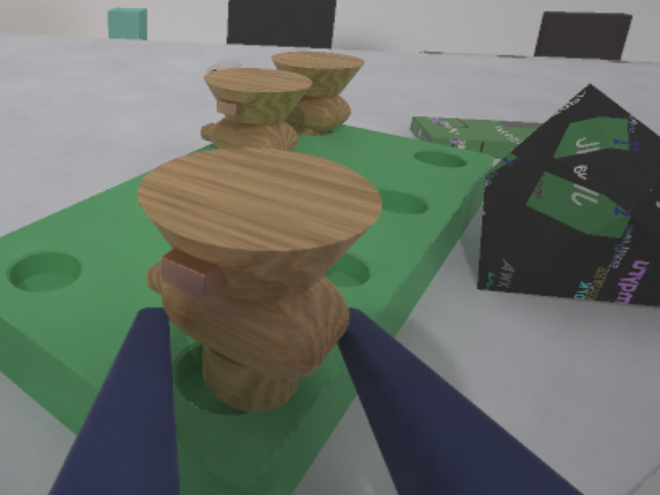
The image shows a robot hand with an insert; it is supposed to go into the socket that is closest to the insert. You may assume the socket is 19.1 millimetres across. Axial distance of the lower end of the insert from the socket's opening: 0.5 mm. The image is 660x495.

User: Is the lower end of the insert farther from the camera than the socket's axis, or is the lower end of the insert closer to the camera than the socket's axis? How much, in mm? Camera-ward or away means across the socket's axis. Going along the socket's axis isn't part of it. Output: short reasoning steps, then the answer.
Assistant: Lower end at [249, 375], socket at [223, 373]
Gap along the axis ≈ 0.5 mm
Pushed straight in, it lands at [249, 377]
Its miss has a component of 0.8 px closer to the camera
Scale that way ≈ 3.7 px/mm
Offset = 0.8 / 3.7 = 0.2 mm
Answer: 0.2 mm closer

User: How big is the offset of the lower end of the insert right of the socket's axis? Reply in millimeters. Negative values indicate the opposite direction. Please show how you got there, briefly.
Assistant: Lower end at [249, 375], socket at [223, 373]
Gap along the axis ≈ 0.5 mm
Pushed straight in, it lands at [249, 377]
Its miss has a component of 26.6 px right
Scale that way ≈ 5.14 px/mm
Offset = 26.6 / 5.14 = 5.2 mm
Answer: 5.2

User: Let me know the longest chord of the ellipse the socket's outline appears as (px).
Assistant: 97

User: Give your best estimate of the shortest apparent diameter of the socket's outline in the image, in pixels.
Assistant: 70

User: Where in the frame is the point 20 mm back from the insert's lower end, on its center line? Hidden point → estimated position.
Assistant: [251, 289]

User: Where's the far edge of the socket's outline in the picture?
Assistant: [226, 341]

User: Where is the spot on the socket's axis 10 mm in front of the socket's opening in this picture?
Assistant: [225, 331]

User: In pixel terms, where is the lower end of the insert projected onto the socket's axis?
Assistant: [223, 371]
